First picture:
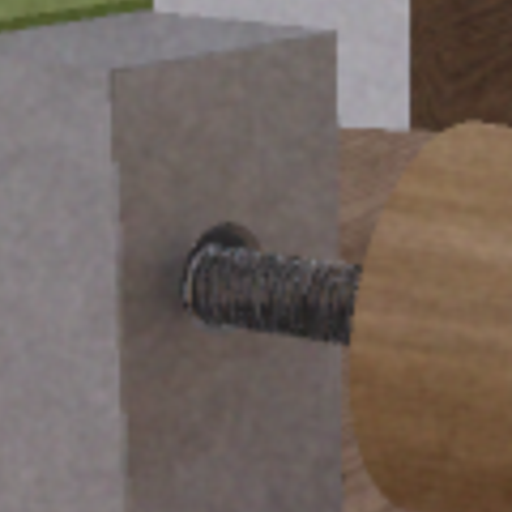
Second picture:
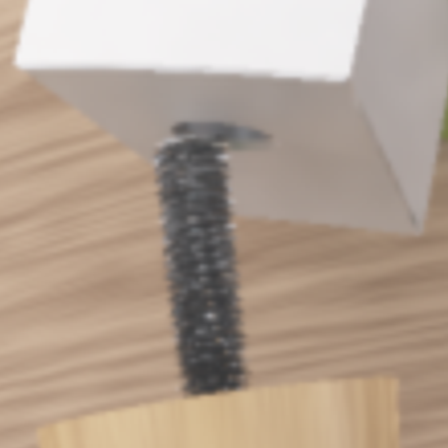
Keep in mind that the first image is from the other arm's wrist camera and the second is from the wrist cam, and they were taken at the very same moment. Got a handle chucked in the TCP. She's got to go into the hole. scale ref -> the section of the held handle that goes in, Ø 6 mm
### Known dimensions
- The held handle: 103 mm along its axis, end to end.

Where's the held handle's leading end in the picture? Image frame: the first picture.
(205, 283)

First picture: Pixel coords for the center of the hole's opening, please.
(224, 279)

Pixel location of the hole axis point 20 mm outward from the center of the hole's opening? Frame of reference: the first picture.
(415, 316)

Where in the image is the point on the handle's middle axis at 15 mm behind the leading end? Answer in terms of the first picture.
(381, 309)

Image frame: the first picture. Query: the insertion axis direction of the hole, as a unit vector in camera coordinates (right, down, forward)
[-0.61, -0.24, 0.76]

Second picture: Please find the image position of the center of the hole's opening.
(224, 136)

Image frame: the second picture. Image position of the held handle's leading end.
(190, 143)

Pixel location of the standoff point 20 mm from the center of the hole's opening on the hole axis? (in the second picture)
(181, 388)

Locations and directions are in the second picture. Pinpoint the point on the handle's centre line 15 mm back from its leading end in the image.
(208, 330)

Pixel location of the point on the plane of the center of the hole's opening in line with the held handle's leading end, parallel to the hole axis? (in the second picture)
(192, 134)

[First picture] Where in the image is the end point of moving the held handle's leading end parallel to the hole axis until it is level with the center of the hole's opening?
(198, 282)

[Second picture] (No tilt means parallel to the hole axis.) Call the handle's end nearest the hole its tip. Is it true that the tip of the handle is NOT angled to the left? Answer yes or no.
no

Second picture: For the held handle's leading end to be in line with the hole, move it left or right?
Right
